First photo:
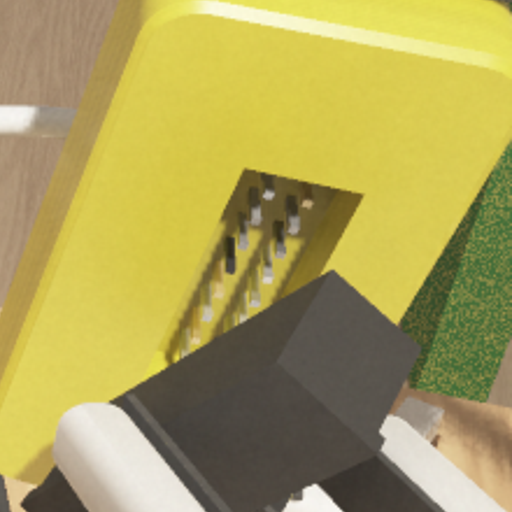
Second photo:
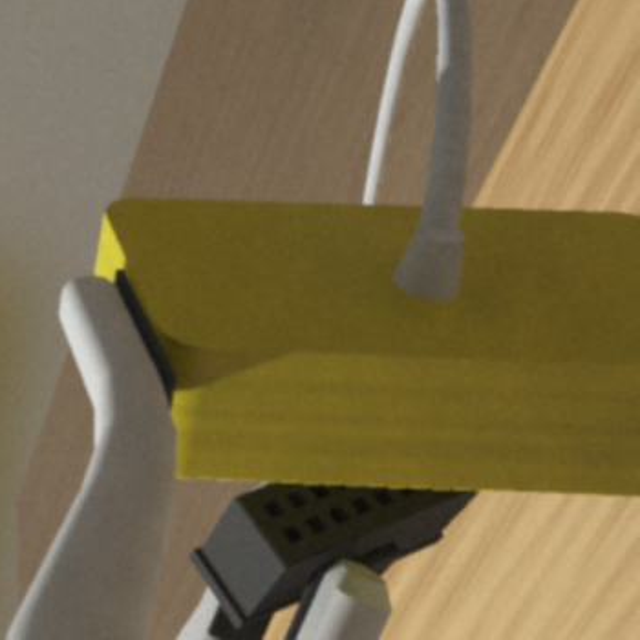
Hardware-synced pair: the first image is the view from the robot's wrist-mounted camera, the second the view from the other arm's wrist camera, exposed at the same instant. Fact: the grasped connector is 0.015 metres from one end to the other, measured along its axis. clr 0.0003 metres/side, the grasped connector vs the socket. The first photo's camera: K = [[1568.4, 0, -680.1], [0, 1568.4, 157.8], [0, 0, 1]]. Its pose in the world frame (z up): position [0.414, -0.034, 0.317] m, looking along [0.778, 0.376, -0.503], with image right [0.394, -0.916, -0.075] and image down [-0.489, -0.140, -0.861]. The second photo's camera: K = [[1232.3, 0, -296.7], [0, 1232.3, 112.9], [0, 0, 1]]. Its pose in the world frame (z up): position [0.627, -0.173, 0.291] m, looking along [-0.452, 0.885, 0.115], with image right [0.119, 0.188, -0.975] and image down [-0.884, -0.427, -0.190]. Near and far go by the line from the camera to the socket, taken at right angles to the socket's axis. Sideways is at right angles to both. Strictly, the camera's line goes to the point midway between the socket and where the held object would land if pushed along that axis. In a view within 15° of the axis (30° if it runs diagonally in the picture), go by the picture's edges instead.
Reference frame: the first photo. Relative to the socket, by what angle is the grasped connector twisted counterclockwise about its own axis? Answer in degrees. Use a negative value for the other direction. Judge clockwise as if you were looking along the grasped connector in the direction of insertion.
-24
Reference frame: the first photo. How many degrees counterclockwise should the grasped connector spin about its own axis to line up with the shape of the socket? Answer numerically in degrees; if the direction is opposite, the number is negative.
24
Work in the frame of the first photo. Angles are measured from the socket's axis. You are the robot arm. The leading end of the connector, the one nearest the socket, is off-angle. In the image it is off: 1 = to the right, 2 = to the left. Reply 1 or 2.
1
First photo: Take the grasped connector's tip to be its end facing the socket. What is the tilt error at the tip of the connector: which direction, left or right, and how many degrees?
Right, 18°
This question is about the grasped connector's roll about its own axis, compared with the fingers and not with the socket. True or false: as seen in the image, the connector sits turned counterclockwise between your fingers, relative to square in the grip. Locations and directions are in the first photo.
False
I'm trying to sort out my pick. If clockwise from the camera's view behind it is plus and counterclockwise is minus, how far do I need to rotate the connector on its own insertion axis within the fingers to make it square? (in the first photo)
-25°
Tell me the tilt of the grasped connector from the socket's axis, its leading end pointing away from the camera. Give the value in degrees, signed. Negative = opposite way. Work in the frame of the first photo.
9
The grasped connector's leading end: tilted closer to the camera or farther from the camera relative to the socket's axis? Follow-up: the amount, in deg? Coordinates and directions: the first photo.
9 deg farther
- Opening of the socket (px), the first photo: [243, 298]
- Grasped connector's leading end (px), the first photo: [244, 380]
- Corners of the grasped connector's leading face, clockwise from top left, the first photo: [95, 408], [333, 266], [423, 346], [168, 478]
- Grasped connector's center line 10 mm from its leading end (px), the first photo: [203, 446]
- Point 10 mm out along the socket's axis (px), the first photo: [247, 375]
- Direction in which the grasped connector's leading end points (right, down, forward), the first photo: [0.68, -0.46, 0.58]
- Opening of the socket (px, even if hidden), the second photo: [386, 412]
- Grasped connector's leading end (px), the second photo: [362, 489]
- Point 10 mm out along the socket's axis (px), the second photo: [364, 486]
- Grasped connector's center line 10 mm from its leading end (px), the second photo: [329, 530]
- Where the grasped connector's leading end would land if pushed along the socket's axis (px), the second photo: [385, 411]
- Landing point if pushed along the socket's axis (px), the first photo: [240, 297]
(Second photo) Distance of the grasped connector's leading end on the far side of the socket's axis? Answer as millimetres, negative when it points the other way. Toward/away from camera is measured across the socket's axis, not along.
0.2
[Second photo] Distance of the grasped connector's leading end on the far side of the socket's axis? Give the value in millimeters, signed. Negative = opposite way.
0.2
